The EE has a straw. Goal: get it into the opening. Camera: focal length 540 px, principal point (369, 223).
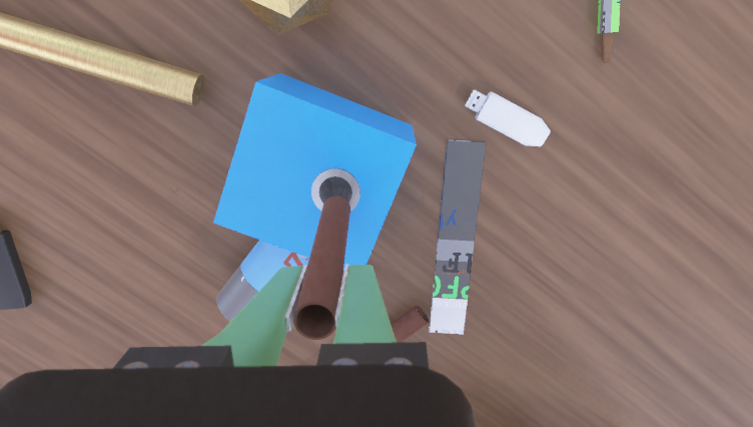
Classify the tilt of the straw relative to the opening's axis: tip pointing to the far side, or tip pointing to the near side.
near side
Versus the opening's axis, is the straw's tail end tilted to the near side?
no
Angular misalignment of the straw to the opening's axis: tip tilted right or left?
left
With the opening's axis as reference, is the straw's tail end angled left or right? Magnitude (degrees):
2 degrees right
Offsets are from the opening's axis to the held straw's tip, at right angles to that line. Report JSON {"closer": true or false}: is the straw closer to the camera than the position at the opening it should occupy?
{"closer": false}
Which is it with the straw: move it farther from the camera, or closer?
Move it closer to the camera, 5.0 mm.
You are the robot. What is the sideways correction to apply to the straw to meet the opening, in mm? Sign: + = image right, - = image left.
-2.3 mm
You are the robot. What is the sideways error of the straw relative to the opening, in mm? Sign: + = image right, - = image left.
+2.3 mm
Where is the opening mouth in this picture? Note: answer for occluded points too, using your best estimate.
(335, 192)
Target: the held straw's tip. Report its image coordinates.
(336, 209)
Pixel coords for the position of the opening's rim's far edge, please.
(330, 207)
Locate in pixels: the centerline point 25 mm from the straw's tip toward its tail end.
(331, 235)
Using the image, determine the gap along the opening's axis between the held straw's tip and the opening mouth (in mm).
2.6
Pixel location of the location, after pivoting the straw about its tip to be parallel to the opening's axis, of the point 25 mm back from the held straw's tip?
(329, 232)
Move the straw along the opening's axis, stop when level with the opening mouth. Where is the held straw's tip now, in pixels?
(337, 206)
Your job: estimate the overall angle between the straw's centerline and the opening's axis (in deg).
3
